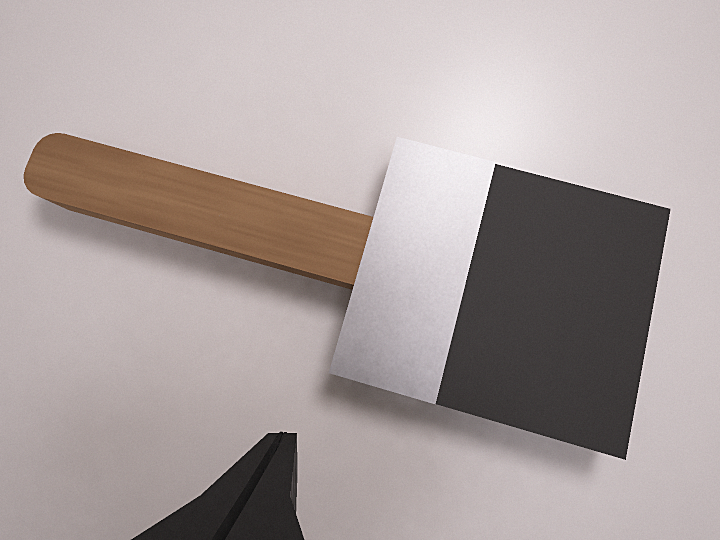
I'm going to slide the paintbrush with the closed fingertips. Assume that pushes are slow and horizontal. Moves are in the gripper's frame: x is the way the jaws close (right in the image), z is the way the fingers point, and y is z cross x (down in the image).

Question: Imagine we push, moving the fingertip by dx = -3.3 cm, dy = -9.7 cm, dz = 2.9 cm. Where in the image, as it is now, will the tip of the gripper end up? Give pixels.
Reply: (177, 68)

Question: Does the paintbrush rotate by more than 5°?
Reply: Yes

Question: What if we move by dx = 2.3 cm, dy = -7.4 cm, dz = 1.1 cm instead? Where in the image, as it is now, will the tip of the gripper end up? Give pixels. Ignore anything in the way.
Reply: (379, 140)
